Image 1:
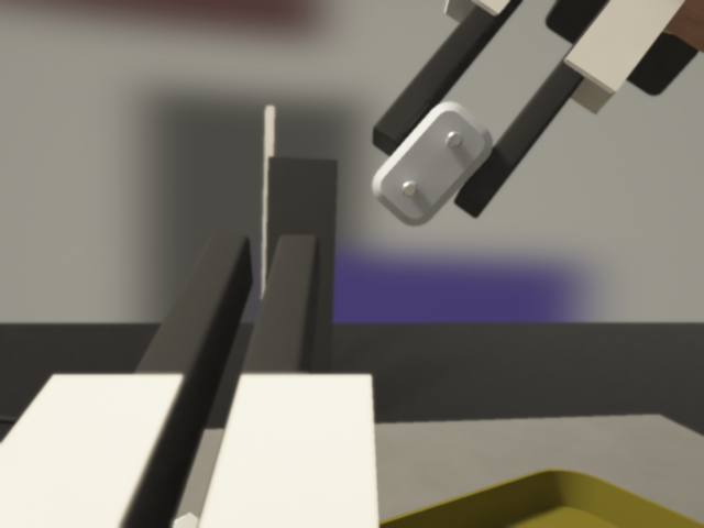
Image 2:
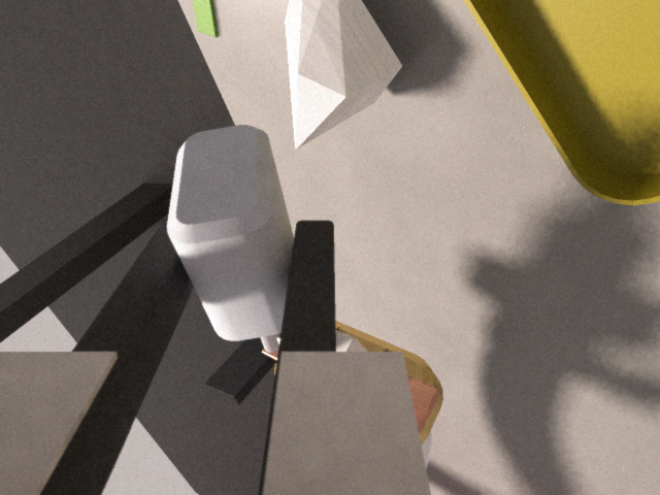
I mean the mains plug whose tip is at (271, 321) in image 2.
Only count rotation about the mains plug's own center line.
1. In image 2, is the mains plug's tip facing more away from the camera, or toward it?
Away
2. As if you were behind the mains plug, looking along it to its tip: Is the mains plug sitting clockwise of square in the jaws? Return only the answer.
No
